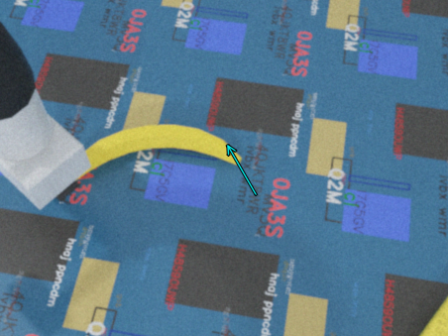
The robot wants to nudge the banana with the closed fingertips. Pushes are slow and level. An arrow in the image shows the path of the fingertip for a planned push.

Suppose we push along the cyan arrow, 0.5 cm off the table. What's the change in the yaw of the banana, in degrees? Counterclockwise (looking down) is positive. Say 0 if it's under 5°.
11
